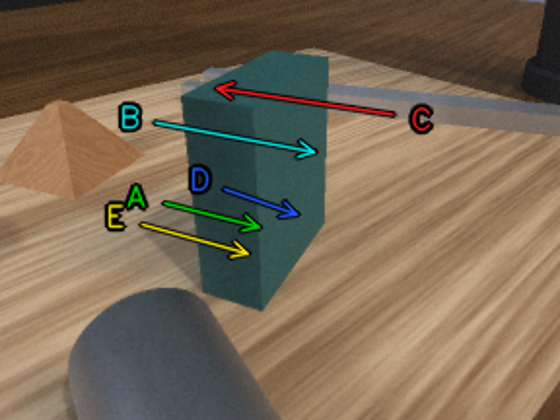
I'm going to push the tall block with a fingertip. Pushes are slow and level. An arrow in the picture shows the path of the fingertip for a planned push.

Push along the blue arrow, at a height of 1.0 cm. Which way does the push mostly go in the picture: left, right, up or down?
right

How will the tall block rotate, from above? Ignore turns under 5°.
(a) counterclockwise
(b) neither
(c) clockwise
c
